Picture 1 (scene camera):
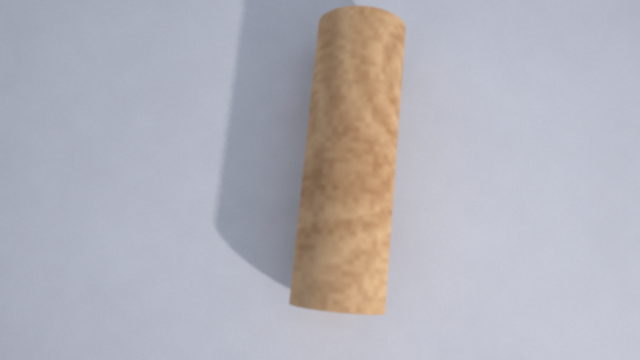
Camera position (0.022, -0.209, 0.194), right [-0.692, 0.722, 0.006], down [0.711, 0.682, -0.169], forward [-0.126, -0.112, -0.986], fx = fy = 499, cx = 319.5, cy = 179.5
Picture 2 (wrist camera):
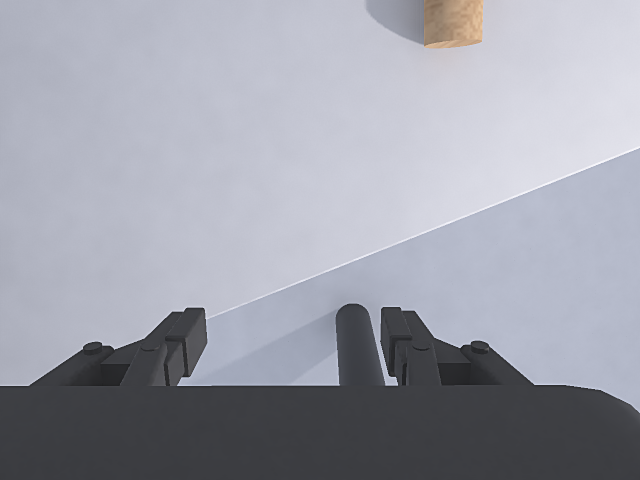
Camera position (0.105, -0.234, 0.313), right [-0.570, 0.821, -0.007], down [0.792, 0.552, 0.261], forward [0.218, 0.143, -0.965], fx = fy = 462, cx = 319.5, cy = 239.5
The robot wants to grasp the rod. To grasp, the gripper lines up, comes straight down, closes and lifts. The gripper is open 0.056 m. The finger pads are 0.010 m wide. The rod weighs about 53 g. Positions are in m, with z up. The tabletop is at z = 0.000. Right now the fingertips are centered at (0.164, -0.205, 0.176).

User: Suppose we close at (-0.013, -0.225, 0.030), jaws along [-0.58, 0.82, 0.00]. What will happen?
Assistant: It slips out of the fingers as they lift.
